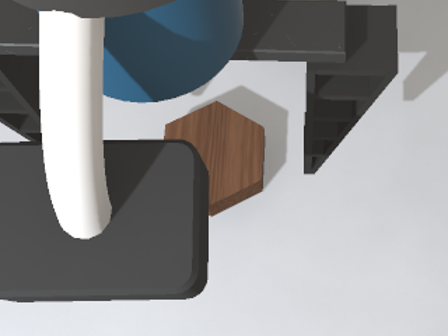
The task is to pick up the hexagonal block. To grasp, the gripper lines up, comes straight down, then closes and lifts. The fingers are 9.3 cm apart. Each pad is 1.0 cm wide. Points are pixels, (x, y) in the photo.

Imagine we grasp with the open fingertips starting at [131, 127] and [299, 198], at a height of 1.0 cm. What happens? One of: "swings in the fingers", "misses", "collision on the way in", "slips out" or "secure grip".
secure grip
